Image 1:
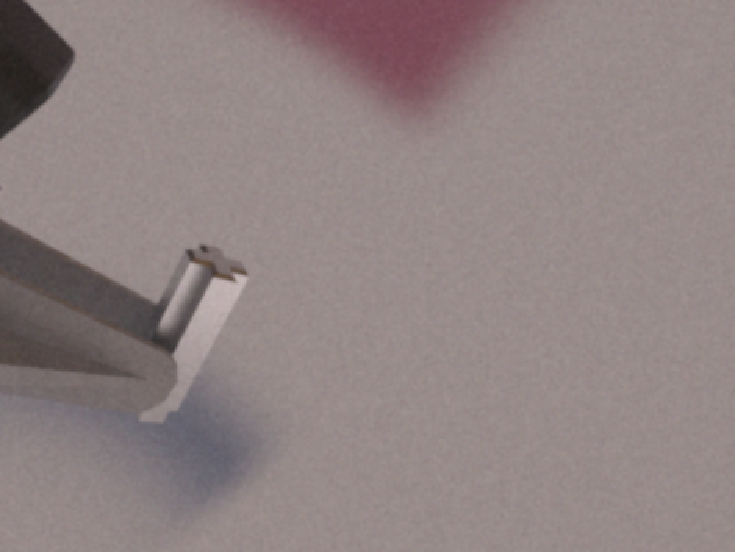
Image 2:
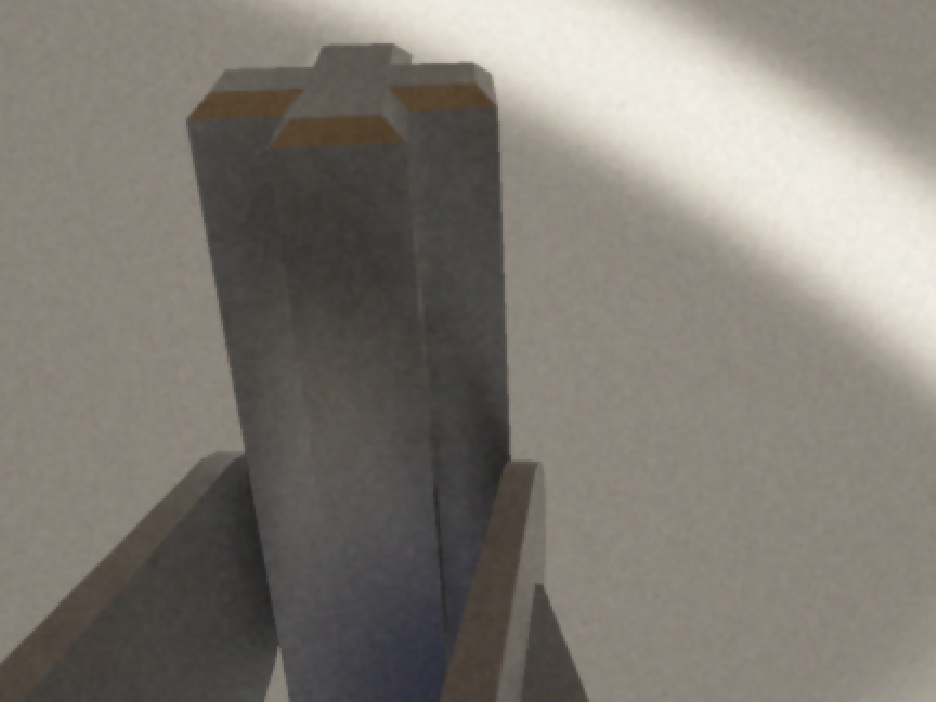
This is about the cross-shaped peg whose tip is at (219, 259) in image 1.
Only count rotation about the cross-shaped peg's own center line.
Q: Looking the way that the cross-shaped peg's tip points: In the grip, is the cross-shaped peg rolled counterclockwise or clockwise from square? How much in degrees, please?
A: clockwise, 11.0 deg
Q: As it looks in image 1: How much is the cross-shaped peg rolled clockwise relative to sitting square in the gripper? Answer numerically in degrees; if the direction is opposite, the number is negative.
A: -11.0
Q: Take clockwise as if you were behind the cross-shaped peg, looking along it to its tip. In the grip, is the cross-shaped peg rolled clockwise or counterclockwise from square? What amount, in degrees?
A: clockwise, 11.0 deg
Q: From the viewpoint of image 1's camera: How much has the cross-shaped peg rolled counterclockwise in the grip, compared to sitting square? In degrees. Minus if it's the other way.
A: 11.0
